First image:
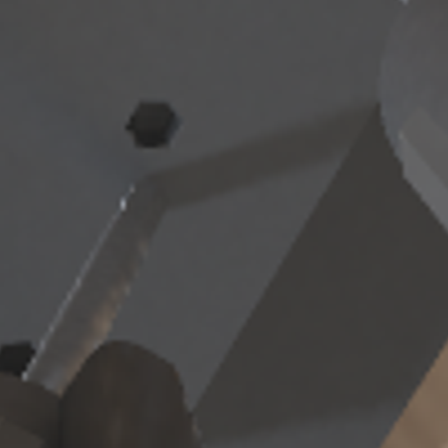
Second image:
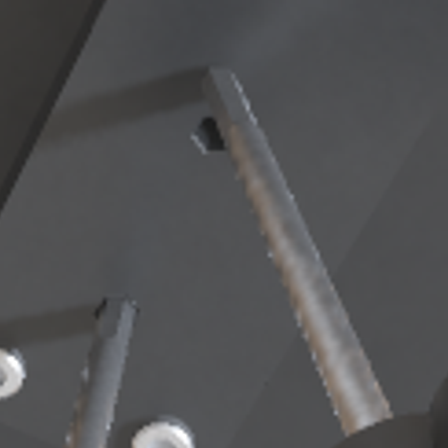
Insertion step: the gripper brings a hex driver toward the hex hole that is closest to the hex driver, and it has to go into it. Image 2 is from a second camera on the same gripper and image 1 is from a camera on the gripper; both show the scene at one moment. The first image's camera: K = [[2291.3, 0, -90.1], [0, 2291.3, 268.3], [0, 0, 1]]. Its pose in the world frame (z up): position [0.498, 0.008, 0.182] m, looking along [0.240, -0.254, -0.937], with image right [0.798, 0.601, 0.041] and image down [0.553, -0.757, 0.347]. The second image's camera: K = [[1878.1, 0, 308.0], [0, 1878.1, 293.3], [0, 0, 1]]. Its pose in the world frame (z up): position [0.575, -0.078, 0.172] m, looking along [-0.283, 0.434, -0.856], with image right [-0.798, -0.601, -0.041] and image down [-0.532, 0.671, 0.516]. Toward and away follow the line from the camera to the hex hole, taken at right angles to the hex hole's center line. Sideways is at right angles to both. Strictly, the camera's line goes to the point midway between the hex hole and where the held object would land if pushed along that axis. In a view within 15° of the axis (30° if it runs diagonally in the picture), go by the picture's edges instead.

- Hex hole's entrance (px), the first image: [155, 126]
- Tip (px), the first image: [148, 198]
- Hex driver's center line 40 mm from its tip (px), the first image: [43, 398]
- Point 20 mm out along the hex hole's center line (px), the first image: [201, 221]
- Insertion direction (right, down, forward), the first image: [-0.04, -0.35, 0.94]
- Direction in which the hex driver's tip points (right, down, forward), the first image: [0.24, -0.29, 0.93]
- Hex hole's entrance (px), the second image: [216, 134]
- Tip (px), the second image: [218, 81]
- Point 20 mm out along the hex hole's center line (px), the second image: [193, 254]
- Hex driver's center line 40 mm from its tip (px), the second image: [340, 360]
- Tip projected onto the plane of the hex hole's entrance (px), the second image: [218, 79]
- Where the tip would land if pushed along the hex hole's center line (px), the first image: [147, 196]
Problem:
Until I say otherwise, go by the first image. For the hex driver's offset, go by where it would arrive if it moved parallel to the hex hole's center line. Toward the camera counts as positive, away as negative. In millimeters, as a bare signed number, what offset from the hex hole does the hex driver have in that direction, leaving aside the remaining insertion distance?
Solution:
-4.4
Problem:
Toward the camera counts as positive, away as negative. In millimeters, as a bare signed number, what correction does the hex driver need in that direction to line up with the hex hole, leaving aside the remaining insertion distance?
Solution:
4.4
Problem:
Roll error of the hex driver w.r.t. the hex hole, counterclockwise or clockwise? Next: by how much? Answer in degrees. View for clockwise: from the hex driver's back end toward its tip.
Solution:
Clockwise, 3.3°
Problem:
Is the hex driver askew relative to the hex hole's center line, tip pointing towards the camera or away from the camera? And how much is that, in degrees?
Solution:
Away, 9.4°
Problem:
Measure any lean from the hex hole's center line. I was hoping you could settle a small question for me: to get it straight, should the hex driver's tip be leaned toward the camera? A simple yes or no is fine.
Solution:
Yes
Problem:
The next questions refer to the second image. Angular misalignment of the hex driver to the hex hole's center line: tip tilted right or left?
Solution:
Left
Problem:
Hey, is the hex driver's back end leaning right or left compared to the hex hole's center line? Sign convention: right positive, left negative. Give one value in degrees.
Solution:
16.2
